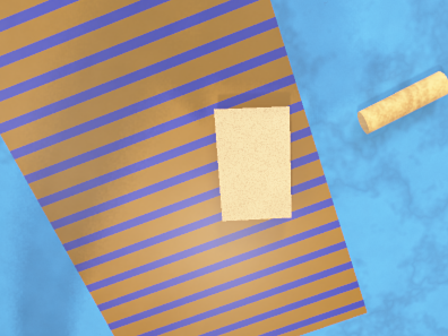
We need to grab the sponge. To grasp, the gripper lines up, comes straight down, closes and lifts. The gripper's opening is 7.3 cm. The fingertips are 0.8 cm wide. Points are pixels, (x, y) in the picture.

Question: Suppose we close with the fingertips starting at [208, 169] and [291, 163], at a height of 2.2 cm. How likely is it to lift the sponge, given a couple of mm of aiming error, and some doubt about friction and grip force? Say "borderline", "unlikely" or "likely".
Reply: borderline
